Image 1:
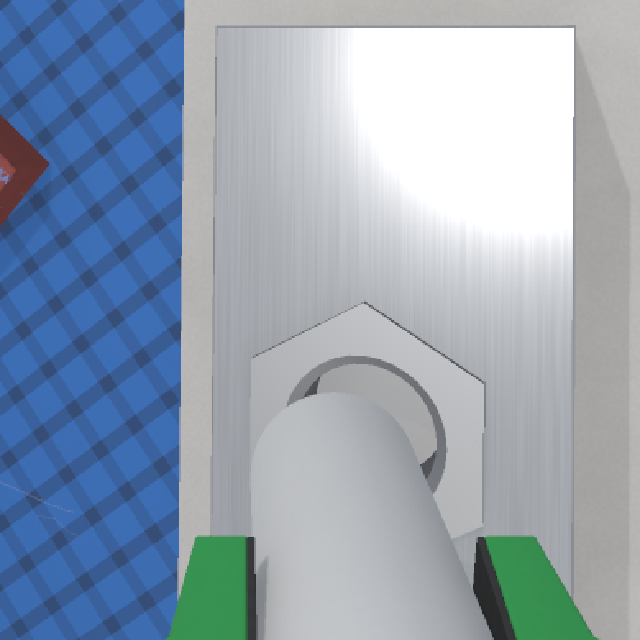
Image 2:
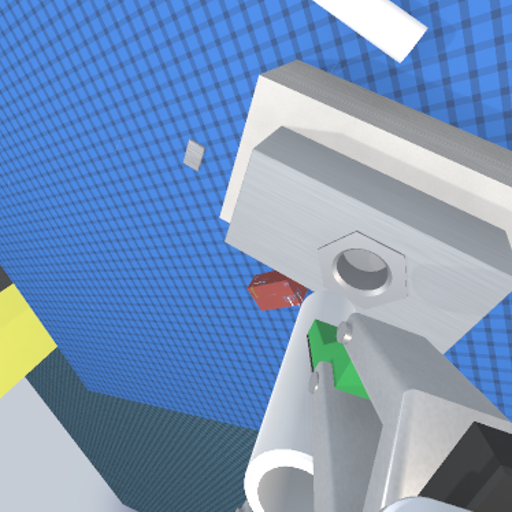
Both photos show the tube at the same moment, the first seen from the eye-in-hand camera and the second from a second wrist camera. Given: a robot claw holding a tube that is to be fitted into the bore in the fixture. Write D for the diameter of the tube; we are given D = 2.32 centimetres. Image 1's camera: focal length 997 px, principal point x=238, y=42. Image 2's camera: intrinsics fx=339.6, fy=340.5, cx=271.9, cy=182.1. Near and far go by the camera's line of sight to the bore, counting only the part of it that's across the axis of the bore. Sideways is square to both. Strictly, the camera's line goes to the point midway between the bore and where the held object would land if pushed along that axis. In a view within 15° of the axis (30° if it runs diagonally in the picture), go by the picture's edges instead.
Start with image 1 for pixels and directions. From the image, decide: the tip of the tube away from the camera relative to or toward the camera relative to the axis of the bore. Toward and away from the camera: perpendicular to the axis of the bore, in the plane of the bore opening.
toward
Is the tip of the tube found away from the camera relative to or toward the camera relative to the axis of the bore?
toward
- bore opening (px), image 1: x=362, y=439
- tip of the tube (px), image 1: x=333, y=475
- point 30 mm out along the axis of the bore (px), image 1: x=323, y=512
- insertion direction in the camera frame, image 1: [0.31, 0.02, 0.95]
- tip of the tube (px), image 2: x=328, y=317
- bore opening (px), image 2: x=360, y=273
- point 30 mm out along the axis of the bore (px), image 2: x=349, y=318
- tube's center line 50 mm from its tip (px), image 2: x=310, y=421
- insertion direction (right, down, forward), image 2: [0.38, -0.42, 0.82]
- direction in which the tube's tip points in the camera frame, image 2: [0.25, -0.17, 0.95]
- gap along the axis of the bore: 38 mm
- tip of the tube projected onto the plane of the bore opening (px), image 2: x=347, y=259
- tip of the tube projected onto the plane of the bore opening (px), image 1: x=382, y=390
